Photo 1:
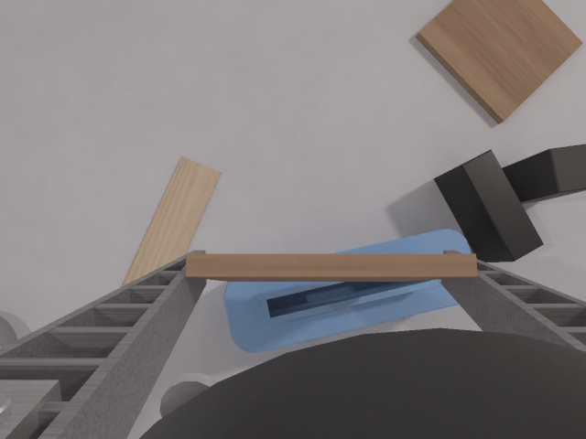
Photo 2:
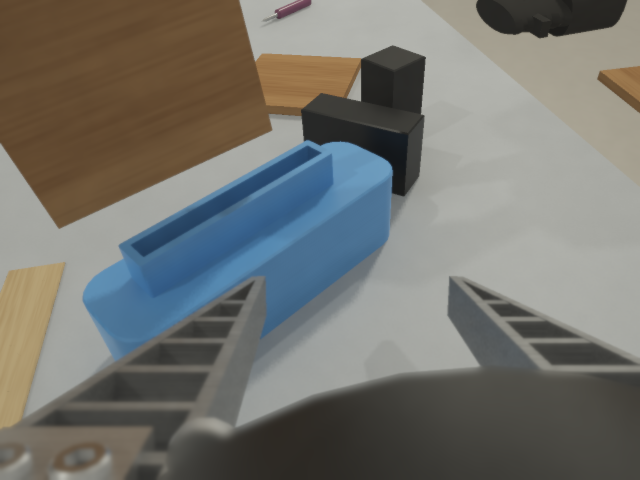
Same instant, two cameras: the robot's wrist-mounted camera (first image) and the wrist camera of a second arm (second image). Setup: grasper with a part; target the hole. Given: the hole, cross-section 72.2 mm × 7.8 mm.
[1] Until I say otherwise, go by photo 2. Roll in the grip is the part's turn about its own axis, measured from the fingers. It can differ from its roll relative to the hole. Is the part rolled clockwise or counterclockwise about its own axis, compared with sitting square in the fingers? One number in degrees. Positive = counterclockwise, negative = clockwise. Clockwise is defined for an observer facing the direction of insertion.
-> 0

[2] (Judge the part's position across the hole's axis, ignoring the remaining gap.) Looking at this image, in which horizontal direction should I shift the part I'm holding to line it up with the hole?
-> To the right.

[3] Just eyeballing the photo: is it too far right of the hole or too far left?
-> It's too far left.

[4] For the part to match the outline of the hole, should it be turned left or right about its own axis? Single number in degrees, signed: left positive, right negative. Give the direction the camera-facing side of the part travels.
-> -12

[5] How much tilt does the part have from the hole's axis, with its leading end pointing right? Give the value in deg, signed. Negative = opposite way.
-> 6

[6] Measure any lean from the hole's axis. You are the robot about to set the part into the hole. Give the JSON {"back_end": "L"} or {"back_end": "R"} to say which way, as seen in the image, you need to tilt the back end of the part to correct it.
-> {"back_end": "R"}

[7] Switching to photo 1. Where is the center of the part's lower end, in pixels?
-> x=315, y=274

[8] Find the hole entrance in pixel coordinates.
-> x=350, y=289

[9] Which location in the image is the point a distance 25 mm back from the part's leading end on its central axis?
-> x=319, y=272

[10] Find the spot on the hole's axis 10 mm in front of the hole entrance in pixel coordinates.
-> x=356, y=290

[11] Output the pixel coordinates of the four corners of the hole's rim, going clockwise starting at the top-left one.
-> x=266, y=299, x=427, y=263, x=431, y=280, x=270, y=318

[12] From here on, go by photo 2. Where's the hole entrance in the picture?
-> x=235, y=194

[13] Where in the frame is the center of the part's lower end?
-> x=170, y=172

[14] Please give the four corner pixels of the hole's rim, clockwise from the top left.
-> x=129, y=244, x=307, y=145, x=322, y=152, x=143, y=257

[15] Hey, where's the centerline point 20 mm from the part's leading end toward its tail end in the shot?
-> x=144, y=115

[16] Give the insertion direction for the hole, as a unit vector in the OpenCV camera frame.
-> [0.05, 0.74, 0.67]

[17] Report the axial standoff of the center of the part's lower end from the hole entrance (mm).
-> 11.8

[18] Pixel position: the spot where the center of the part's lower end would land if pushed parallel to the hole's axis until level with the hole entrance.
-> x=179, y=203

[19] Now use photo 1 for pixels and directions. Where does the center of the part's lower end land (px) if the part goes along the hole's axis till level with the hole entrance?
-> x=311, y=274

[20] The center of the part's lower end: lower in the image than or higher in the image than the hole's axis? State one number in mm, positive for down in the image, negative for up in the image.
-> -6.6

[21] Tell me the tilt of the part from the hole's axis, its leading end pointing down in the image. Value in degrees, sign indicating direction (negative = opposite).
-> 2

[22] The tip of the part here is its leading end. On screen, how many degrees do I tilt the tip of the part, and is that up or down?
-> 2°, up
